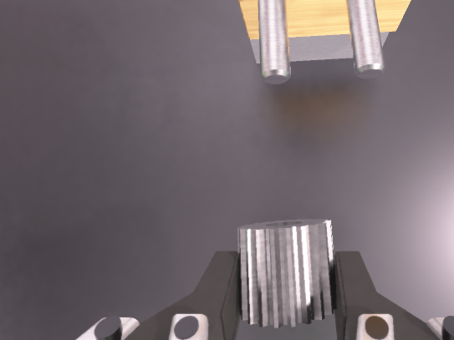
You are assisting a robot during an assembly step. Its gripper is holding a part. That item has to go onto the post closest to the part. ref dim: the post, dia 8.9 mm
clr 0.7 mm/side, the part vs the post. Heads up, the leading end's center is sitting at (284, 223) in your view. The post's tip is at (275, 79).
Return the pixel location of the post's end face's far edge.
(276, 84)
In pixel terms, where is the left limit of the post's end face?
(264, 80)
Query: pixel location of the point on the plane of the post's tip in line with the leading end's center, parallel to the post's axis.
(278, 88)
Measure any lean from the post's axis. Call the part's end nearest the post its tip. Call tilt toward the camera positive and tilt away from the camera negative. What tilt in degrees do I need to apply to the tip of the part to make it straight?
-5°
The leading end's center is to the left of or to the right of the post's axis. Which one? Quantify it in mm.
right, 1 mm
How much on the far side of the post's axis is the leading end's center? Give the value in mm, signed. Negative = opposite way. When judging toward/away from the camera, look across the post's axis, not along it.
7
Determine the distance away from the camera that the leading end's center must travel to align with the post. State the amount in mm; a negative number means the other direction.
-7
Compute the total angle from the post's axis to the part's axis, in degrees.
5°
